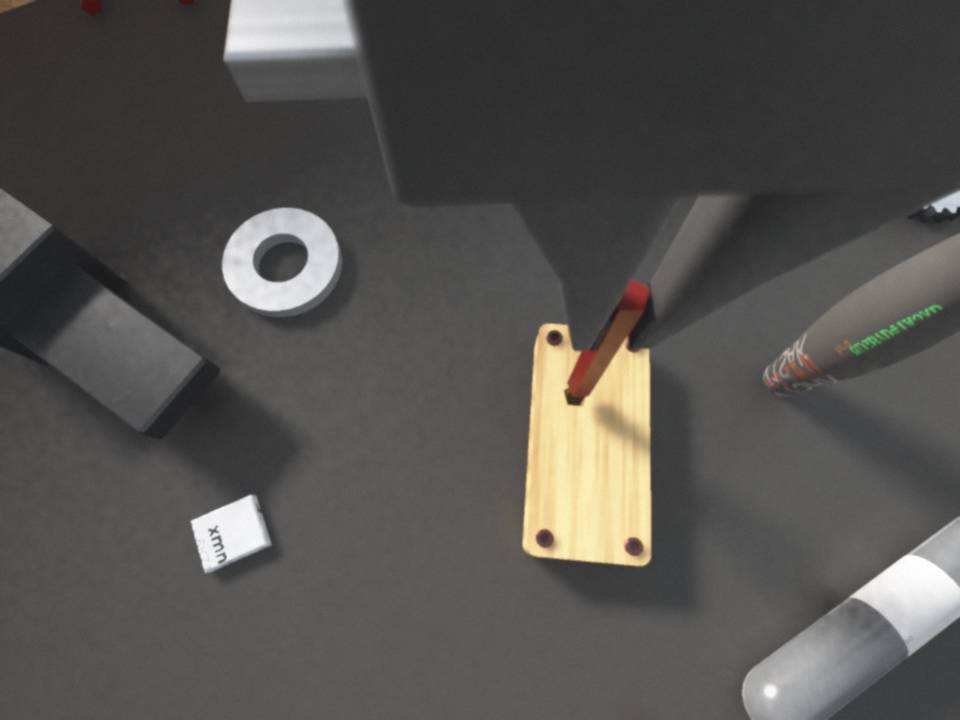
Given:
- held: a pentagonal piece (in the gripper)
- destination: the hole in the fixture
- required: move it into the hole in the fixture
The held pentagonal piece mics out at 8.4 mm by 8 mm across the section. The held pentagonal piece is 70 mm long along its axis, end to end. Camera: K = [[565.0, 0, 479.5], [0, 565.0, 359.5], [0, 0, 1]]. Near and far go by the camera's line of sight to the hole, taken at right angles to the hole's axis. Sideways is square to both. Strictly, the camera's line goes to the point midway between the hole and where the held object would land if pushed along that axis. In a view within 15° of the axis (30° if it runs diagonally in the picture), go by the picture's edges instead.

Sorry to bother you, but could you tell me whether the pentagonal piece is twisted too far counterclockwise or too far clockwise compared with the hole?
Counterclockwise

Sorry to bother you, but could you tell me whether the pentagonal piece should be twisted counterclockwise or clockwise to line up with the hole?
Clockwise

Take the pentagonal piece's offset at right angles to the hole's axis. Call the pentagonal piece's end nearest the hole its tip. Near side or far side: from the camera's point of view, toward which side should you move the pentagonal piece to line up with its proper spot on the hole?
Near side

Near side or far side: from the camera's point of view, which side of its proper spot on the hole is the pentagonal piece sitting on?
Far side

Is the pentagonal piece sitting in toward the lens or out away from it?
out
